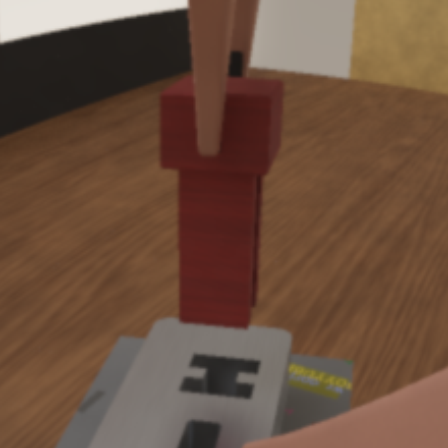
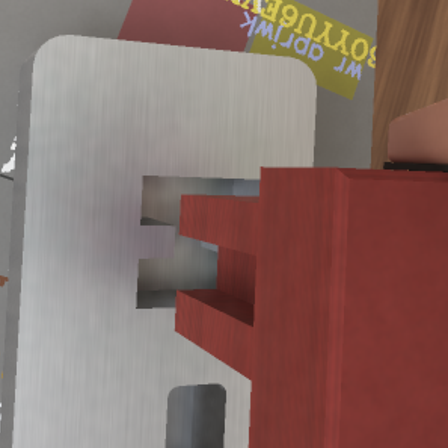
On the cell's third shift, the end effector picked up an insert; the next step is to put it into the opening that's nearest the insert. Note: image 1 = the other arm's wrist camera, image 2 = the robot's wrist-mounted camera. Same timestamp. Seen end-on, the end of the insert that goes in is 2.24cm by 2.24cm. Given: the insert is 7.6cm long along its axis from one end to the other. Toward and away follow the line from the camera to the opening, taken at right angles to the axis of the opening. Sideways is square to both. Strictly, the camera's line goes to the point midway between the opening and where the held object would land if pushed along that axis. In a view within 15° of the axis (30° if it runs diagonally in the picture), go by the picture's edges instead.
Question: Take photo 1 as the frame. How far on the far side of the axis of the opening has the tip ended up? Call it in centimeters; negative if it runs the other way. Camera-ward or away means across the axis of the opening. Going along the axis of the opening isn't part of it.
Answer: -0.08

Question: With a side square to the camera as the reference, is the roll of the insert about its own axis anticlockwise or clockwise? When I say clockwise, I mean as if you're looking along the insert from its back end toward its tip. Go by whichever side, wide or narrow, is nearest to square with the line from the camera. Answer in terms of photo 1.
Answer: clockwise

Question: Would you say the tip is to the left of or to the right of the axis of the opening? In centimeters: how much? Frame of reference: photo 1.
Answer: 0.07 cm left

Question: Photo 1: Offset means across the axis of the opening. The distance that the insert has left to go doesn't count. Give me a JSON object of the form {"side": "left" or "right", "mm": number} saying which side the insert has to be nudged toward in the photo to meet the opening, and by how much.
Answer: {"side": "right", "mm": 0.7}

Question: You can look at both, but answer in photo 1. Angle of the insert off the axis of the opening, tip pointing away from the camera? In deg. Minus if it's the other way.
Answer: -0.9
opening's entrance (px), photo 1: (221, 375)
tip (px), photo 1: (219, 310)
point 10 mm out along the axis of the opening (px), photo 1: (221, 351)
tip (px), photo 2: (243, 261)
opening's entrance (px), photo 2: (205, 242)
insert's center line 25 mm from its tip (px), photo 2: (295, 277)
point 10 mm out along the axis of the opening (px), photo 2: (219, 247)
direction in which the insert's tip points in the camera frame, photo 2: [-0.47, 0.02, 0.88]
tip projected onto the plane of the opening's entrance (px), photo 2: (202, 247)
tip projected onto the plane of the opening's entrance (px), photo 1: (219, 376)
